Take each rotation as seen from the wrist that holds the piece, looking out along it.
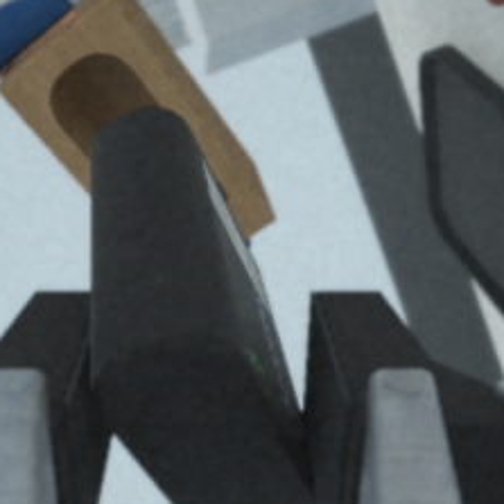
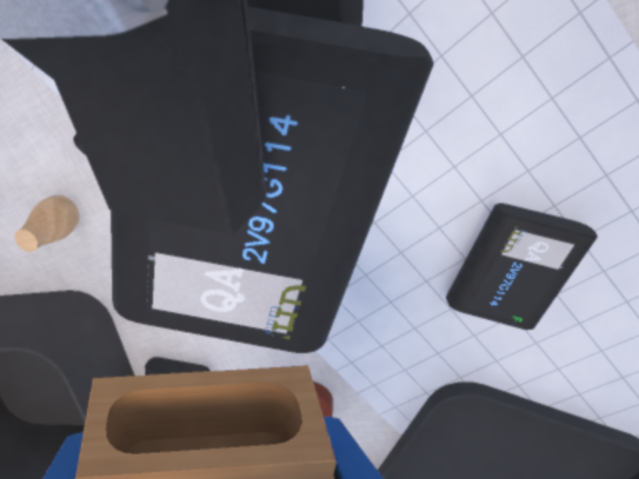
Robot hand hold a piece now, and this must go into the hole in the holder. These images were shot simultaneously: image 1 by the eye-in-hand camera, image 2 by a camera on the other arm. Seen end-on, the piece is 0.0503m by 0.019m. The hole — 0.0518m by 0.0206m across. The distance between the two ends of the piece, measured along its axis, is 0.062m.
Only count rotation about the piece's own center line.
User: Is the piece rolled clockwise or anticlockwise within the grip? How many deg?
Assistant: anticlockwise, 23.2 degrees
